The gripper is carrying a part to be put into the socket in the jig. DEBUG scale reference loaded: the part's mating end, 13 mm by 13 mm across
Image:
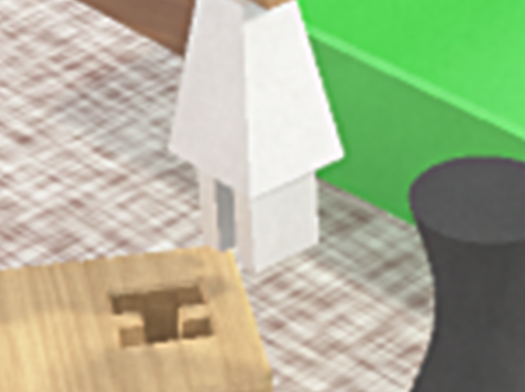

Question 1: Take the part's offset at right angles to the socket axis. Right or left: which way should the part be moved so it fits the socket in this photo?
left

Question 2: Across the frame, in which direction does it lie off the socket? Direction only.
right

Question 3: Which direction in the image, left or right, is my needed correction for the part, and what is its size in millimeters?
Left, 15.8 mm

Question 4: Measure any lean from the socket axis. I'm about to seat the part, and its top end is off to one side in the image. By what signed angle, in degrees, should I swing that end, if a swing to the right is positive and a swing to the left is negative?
2°

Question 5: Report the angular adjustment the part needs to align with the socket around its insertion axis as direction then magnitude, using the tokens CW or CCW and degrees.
CW 29

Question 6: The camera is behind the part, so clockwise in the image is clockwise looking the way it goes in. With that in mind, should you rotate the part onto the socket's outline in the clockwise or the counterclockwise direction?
Rotate it in the clockwise direction.

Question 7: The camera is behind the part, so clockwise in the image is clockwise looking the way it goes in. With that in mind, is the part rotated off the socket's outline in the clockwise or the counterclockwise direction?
It's rotated off in the counterclockwise direction.

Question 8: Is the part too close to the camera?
No.

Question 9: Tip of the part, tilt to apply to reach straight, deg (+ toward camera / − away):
-3°

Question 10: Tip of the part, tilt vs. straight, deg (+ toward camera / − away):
3°

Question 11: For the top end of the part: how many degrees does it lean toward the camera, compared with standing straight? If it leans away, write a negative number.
-3°
